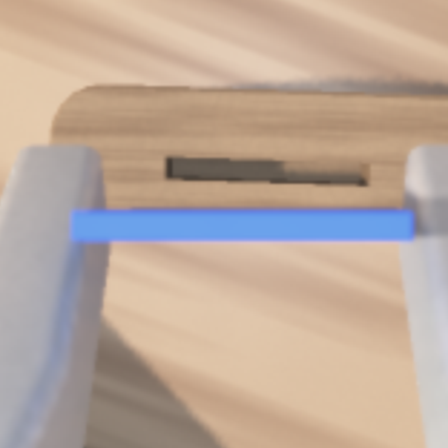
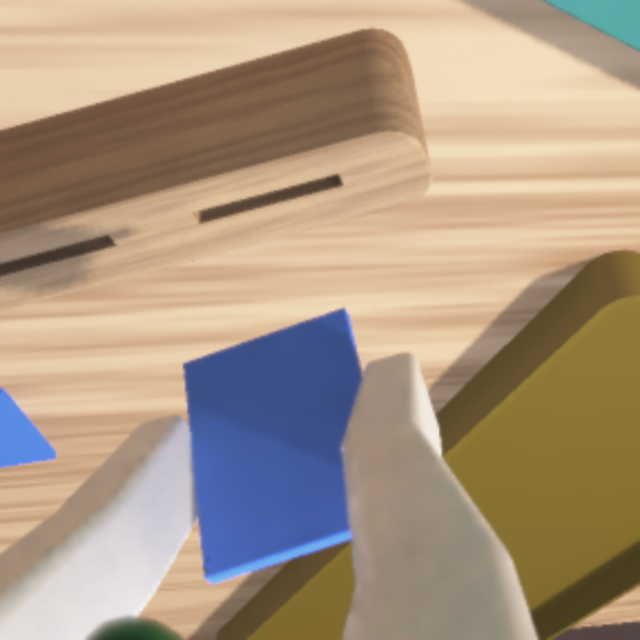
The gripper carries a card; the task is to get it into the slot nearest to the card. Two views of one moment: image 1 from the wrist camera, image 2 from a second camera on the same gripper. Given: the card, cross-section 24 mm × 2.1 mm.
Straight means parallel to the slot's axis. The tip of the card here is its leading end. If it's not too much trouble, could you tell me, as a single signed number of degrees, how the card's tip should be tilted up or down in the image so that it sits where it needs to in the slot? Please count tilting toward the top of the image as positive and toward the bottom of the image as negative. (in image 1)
+3°
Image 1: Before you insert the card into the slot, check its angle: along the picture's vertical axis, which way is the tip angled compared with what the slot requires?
Down
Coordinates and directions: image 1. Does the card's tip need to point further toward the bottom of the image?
No
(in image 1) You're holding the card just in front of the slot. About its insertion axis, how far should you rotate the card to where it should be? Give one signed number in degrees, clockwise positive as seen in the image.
+2°
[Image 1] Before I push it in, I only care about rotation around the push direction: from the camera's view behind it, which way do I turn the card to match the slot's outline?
Clockwise
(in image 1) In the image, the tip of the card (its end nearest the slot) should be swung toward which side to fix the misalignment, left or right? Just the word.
left
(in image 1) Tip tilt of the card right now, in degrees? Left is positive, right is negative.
-5°
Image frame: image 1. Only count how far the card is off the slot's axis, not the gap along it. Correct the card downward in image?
No
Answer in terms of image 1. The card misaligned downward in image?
Yes
